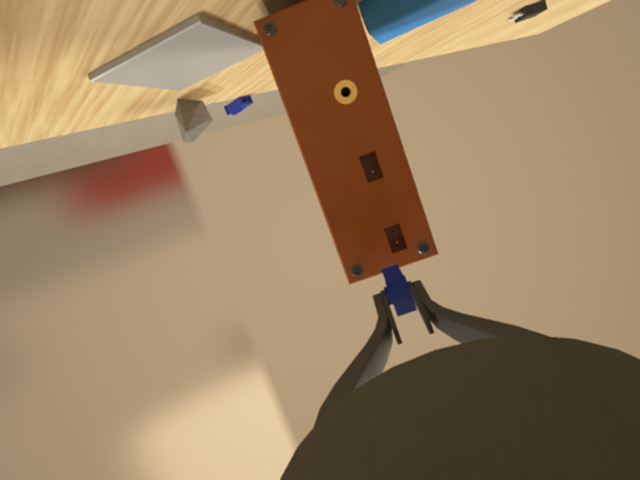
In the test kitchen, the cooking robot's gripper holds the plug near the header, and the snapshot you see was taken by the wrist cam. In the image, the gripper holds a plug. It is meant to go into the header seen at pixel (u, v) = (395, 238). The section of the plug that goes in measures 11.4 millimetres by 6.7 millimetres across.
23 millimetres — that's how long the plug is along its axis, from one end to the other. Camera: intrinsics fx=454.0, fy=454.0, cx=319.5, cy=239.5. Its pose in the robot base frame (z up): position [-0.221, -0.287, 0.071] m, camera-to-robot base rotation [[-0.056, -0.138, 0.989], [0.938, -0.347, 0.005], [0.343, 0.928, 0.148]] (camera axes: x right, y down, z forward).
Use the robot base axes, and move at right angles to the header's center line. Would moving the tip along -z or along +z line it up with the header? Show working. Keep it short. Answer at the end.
Move right ≈ 3.0 mm, along [-0.10, 0.93, 0.34]
Move down in the image ≈ -12.8 mm, along [0.04, -0.34, 0.94]
z: 3.0 × 0.34 + -12.8 × 0.94 = -11.0 mm
Final answer: -z

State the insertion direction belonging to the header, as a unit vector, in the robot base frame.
[0.99, 0.11, 0.00]

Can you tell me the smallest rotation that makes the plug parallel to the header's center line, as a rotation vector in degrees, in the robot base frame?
[0, 0, 0]

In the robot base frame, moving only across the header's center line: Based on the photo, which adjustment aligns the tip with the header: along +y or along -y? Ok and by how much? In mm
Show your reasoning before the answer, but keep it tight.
Move right ≈ 3.0 mm, along [-0.10, 0.93, 0.34]
Move down in the image ≈ -12.8 mm, along [0.04, -0.34, 0.94]
y: 3.0 × 0.93 + -12.8 × -0.34 = 7.1 mm
Final answer: +y, 7.1 mm

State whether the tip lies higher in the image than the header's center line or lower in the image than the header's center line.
Lower

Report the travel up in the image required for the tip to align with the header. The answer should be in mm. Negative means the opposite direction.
12.8

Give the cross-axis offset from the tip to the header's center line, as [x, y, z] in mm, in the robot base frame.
[-0.8, 7.2, -11.0]

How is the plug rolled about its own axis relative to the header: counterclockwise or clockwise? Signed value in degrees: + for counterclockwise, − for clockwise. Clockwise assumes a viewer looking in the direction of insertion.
1

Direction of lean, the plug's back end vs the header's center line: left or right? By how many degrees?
0°
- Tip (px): (393, 279)
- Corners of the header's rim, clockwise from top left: (383, 228), (399, 223), (408, 248), (392, 253)
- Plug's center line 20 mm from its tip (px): (400, 294)
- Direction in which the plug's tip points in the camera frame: [0.04, -0.17, 0.98]
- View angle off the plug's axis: 16°

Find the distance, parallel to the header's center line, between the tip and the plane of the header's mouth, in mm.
Can't tell exactly when looking along the axis: probably 11 to 32 mm. A look from the side would settle it.
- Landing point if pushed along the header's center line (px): (388, 267)
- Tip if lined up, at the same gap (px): (402, 248)
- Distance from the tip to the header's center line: 13.1 mm
